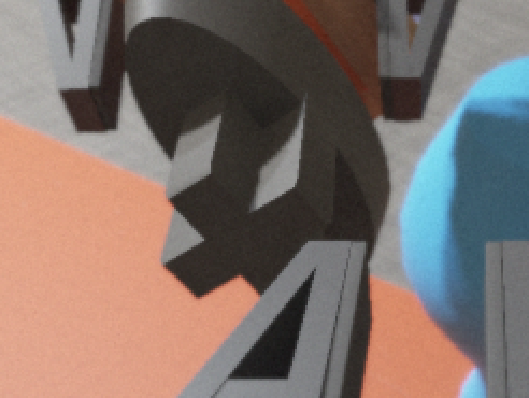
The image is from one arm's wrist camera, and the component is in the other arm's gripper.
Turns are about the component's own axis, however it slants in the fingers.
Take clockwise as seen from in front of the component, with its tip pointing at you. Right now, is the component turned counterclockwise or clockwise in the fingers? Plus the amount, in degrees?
31.1° counterclockwise
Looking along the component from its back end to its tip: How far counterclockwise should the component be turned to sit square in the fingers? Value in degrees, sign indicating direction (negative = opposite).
31.1
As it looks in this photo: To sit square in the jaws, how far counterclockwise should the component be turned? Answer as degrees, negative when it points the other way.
-31.1
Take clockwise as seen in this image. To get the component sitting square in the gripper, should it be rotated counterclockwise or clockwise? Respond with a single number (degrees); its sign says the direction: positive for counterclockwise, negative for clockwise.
-31.1
